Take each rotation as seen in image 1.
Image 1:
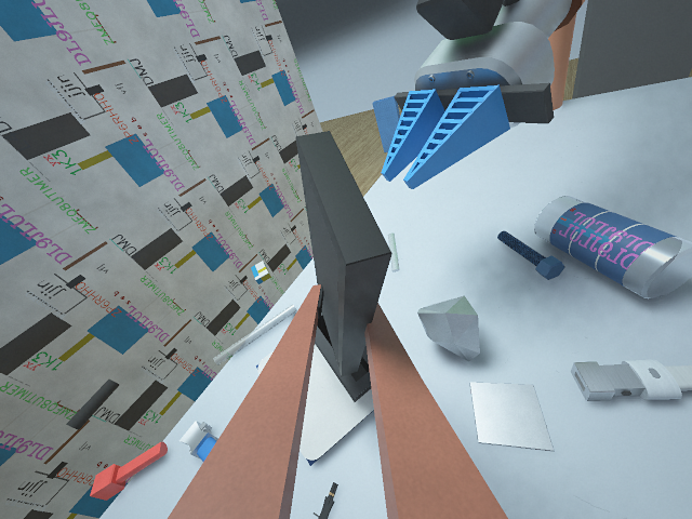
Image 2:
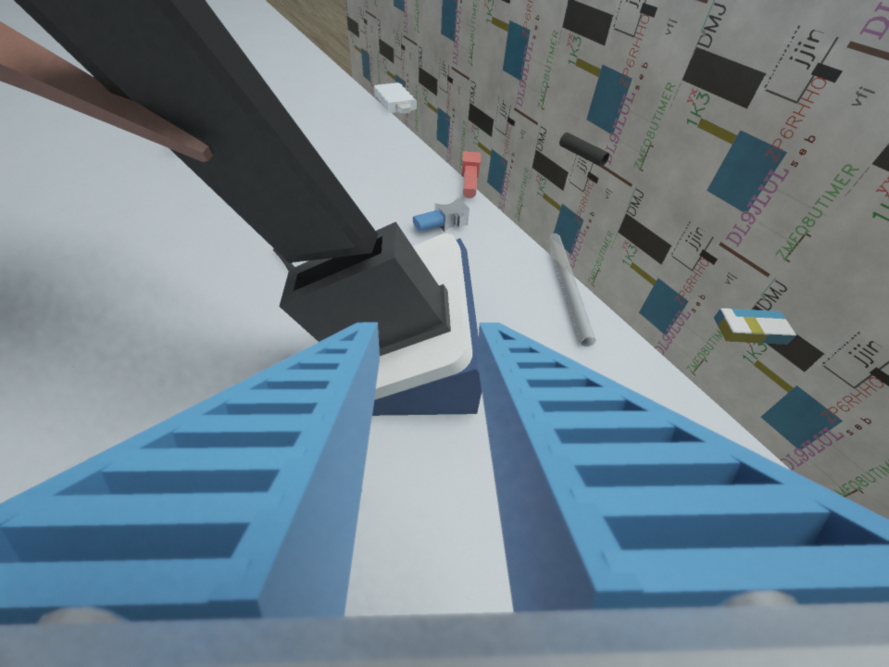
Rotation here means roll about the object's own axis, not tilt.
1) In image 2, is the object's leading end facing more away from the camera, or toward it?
away
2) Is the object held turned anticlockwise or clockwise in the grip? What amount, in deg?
18.2° anticlockwise
